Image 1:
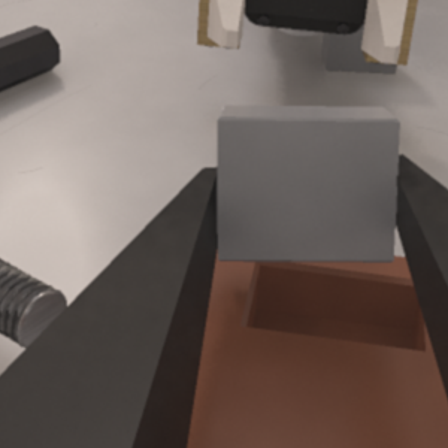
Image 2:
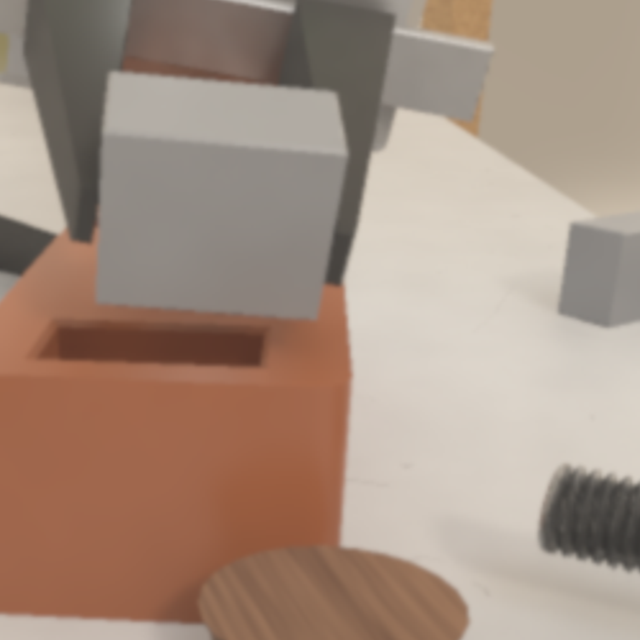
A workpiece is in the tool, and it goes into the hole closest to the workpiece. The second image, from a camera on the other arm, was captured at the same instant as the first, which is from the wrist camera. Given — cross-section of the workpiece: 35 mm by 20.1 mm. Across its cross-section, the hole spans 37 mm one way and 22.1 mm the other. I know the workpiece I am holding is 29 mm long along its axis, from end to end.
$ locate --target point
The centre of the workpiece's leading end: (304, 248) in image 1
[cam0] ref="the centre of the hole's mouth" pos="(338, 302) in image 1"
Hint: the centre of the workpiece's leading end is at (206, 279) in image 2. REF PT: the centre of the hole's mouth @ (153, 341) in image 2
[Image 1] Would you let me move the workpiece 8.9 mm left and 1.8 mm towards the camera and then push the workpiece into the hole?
Not yet. That move goes the wrong way. Swing the workpiece's top 6.4° right and 17.6° towards the camera, pivoting on its bottom. Twist it 6.0° clockwise, as seen from its top. Move the workpiece 8.9 mm right and 1.8 mm towards the camera. Then push it straight in.
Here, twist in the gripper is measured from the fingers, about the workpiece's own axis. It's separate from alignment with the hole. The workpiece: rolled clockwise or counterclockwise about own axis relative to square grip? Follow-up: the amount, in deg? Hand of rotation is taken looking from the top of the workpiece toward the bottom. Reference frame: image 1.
1.5° counterclockwise
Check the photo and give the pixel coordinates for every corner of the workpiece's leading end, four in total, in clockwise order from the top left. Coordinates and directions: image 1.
(225, 235), (378, 236), (390, 262), (220, 261)
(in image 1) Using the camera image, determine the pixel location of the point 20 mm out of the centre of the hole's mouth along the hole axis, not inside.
(351, 224)
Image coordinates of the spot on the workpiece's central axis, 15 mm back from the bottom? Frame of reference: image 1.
(305, 178)
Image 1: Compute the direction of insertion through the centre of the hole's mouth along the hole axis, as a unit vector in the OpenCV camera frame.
[-0.10, 0.85, 0.51]
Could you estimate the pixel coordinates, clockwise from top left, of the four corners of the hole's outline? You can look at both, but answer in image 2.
(57, 320), (265, 327), (260, 365), (32, 357)
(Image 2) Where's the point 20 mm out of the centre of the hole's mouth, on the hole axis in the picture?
(153, 221)
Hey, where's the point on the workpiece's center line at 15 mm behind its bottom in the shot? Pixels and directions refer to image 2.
(215, 195)
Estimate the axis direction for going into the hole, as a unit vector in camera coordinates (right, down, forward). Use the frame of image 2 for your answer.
[-0.01, 0.89, 0.45]
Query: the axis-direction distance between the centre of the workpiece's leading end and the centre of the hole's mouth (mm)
11.3
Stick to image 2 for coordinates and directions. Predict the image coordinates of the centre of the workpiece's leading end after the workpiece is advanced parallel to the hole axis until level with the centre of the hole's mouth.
(205, 347)
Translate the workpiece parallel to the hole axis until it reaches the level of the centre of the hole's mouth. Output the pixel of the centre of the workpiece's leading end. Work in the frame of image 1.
(298, 291)
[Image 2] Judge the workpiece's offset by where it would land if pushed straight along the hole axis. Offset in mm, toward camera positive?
2.8 mm
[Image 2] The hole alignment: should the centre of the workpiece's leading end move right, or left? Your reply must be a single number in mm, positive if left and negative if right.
8.7
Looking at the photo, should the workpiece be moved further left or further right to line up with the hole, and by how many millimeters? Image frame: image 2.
Further left, 8.7 mm
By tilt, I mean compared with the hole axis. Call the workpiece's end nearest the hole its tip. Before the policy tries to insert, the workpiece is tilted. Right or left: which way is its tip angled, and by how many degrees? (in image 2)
Left, 4.4 degrees
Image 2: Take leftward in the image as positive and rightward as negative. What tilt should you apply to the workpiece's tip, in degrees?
-4.4°
